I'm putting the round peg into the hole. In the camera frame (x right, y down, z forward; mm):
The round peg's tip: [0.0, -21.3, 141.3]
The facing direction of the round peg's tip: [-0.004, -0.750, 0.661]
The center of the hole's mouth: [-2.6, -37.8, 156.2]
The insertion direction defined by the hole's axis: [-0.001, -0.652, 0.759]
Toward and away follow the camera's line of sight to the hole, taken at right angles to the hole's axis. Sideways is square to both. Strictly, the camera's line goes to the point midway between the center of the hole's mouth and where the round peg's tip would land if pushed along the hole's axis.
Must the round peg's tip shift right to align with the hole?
no
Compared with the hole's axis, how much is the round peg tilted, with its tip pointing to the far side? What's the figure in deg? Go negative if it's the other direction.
-7.9
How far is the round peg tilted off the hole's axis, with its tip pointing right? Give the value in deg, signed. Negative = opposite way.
-0.3
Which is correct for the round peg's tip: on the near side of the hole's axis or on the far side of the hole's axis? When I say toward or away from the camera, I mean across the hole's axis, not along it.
far side
